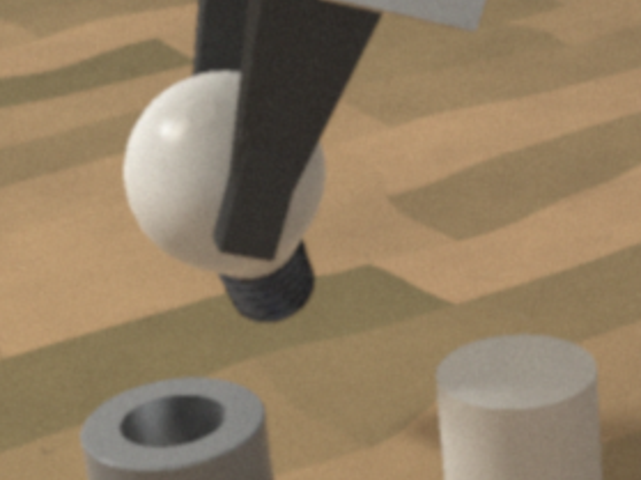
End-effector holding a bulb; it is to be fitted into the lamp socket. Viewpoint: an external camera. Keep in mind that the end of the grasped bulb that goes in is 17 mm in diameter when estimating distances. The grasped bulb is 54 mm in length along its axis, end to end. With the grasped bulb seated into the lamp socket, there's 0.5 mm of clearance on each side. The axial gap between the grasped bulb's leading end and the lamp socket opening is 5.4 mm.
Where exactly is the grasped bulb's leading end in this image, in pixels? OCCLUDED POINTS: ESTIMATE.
(272, 286)
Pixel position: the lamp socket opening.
(172, 420)
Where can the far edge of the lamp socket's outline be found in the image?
(171, 395)
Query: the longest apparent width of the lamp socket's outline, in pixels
108 px
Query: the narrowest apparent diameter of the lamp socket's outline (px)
50 px
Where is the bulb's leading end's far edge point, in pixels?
(263, 254)
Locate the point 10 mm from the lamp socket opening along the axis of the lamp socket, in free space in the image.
(164, 367)
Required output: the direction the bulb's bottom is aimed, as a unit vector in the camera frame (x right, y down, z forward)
[0.20, 0.56, 0.81]
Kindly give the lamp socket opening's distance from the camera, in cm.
29.4 cm
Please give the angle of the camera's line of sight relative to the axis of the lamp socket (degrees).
62 degrees
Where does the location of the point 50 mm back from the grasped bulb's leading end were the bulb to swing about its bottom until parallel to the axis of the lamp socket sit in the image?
(241, 29)
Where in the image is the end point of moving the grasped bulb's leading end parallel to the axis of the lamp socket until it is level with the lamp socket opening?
(276, 312)
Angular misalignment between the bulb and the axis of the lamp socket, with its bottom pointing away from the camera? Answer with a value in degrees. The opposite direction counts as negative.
33
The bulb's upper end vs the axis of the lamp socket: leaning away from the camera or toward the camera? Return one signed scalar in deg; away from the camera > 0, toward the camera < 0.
-33
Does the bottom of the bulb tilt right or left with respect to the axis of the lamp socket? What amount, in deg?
Right, 10 degrees
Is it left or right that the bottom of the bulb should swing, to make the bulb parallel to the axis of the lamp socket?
Left
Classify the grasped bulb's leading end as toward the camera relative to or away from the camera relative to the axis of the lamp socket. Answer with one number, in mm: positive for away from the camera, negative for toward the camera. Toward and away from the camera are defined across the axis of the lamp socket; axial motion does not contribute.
36.8
